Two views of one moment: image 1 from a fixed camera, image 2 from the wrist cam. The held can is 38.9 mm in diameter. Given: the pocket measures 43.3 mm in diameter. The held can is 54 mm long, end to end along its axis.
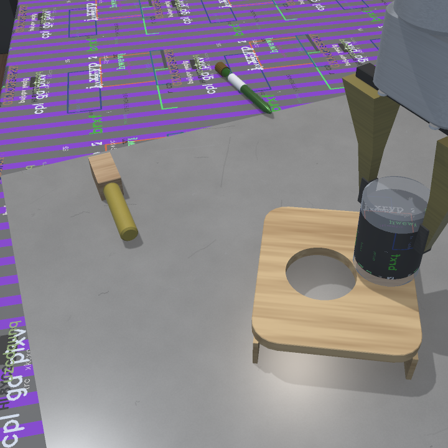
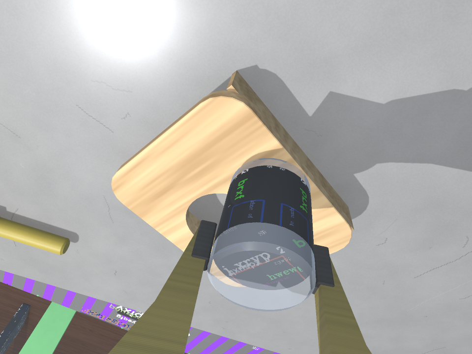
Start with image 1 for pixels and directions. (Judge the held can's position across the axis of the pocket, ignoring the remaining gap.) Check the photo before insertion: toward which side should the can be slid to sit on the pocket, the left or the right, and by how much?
The left, 36.4 mm

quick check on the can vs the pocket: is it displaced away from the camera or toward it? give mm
away from the camera, 13.1 mm

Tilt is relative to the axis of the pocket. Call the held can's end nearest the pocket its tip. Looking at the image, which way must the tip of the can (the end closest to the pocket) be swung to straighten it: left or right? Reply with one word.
left

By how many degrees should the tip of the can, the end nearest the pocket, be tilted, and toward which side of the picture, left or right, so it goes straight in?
2° to the left
